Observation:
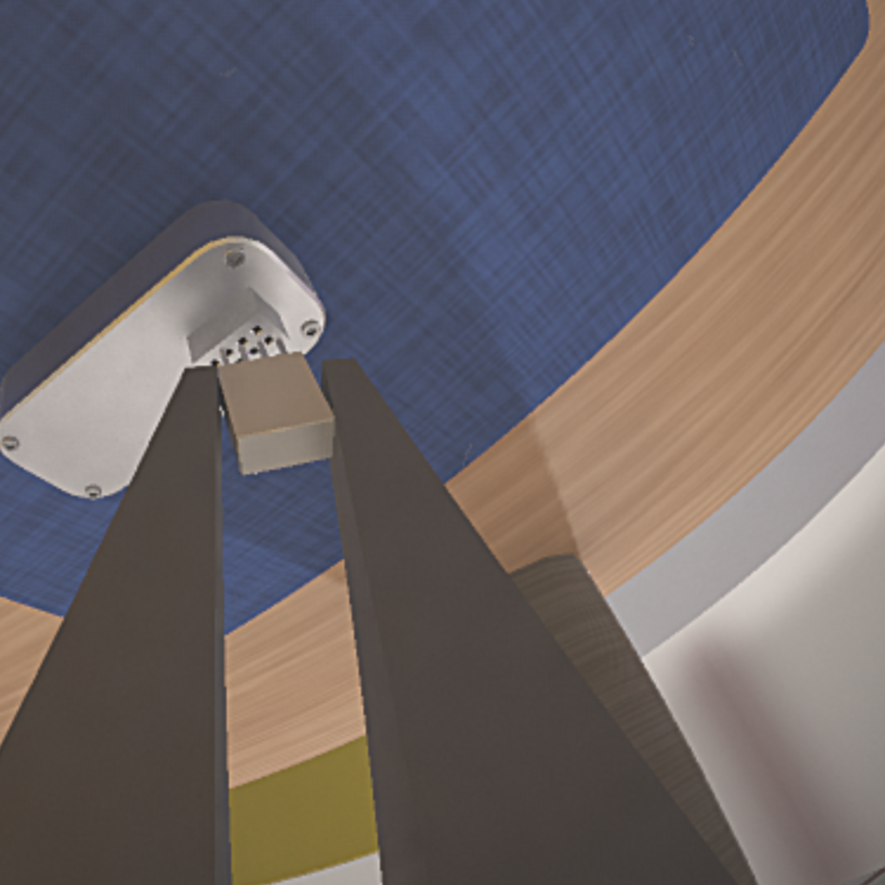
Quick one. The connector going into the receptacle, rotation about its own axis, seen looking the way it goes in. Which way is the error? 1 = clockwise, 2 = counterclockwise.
1
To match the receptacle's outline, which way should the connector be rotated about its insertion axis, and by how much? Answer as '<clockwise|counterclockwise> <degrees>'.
counterclockwise 36
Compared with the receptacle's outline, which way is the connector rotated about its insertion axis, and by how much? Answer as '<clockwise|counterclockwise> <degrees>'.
clockwise 36
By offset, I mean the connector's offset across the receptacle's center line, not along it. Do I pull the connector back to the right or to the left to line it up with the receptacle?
left
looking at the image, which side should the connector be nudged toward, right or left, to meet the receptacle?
left
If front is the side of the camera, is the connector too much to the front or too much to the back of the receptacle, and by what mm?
Too much to the front, 1 mm.
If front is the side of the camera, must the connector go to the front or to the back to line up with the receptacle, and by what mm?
To the back, 1 mm.
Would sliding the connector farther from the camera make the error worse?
No
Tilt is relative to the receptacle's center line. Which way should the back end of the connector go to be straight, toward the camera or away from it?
Away from the camera, by 7°.
